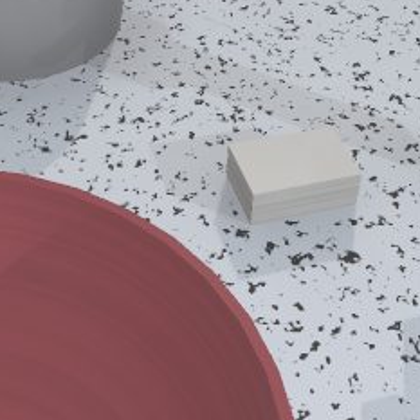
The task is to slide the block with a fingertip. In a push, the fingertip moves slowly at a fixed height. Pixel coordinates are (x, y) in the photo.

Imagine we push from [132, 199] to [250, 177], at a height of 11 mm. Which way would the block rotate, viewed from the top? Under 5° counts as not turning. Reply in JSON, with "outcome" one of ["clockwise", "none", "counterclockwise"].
{"outcome": "none"}

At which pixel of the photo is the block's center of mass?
[292, 174]
